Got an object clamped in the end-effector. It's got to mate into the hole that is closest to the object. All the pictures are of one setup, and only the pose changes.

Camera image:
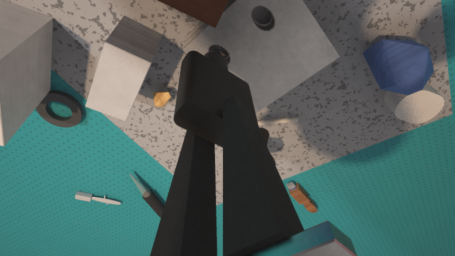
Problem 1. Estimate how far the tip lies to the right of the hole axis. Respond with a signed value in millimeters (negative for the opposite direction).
-3.1

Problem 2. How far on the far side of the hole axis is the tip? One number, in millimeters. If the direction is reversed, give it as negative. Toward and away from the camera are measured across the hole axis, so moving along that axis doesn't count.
-5.7

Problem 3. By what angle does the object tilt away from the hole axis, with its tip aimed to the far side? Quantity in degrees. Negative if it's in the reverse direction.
1

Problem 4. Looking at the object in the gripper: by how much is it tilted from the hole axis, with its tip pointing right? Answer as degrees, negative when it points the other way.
-2

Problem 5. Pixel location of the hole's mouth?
(219, 55)

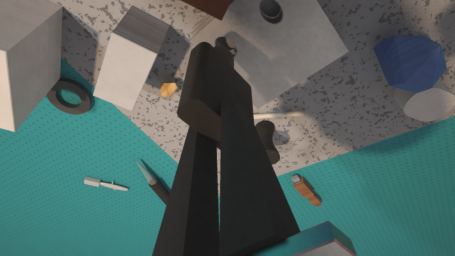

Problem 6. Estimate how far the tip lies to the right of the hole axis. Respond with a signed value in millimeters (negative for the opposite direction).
-2.0

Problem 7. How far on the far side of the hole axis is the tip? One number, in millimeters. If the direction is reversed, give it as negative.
-5.6

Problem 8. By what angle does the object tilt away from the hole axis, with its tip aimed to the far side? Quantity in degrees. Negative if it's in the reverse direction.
0

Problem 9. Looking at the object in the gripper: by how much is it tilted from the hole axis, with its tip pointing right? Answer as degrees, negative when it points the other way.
0

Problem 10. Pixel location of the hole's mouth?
(226, 48)

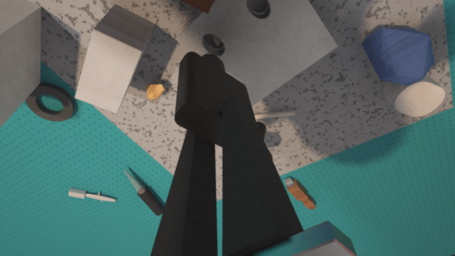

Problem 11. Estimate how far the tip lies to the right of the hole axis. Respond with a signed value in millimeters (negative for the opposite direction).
-0.7

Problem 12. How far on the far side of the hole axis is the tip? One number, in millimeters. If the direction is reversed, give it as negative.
6.0

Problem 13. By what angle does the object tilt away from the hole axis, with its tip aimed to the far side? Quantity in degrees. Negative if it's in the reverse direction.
2

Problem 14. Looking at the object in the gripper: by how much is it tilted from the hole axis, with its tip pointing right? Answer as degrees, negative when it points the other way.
-3

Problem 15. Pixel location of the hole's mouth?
(213, 45)

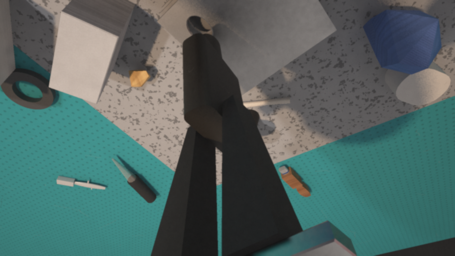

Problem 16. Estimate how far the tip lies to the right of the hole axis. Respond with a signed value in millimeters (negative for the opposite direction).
8.0

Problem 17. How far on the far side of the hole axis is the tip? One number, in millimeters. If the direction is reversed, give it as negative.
7.1

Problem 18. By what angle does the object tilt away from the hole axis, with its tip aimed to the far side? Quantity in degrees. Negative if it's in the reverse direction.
-5

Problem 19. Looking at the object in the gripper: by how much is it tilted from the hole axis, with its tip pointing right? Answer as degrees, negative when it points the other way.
-5

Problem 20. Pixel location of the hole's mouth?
(199, 28)

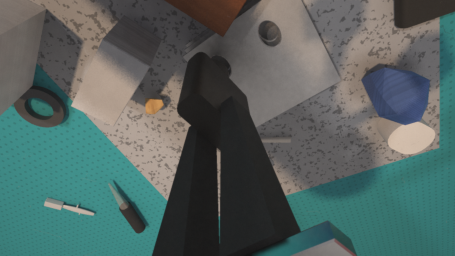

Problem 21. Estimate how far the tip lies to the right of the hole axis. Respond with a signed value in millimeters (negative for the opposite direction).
-1.9

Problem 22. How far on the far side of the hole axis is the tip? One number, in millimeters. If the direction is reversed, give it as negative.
-1.0

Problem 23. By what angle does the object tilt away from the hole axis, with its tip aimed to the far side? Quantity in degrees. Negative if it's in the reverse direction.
4

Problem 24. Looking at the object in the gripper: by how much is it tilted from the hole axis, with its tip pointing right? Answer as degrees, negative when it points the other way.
0

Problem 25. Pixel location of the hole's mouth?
(220, 67)

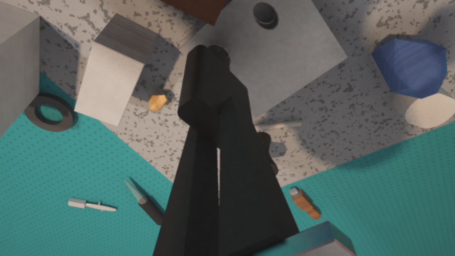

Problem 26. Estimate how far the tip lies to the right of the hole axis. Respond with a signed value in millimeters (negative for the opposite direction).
0.0

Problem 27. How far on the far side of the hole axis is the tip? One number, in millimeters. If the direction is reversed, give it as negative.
0.0

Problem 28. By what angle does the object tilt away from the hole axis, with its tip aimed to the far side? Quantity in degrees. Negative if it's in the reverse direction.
0

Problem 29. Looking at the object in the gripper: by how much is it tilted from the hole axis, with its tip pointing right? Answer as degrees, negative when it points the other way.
0

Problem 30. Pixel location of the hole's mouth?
(218, 56)

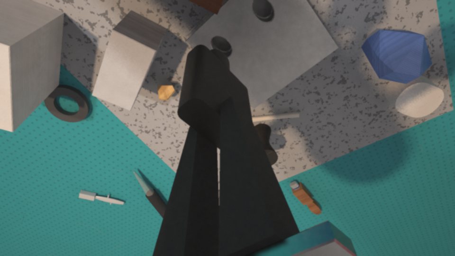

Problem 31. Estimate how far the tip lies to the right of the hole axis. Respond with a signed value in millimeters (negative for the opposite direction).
-2.5

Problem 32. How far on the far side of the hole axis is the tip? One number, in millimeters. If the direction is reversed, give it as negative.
-3.4

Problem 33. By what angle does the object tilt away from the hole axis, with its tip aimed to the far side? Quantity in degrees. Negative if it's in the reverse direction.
-3

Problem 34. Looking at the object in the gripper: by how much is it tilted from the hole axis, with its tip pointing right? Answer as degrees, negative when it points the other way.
-1

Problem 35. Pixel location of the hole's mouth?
(221, 47)

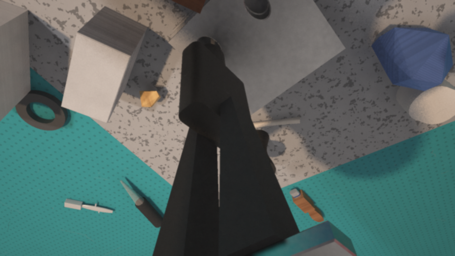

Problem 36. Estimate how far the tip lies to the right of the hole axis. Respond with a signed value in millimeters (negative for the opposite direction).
3.0

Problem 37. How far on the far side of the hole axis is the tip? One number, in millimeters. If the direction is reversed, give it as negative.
2.9

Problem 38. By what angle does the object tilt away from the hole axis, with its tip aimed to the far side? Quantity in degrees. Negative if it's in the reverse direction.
-4

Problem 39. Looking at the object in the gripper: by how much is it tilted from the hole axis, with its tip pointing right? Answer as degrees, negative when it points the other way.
-4

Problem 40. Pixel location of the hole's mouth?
(209, 48)
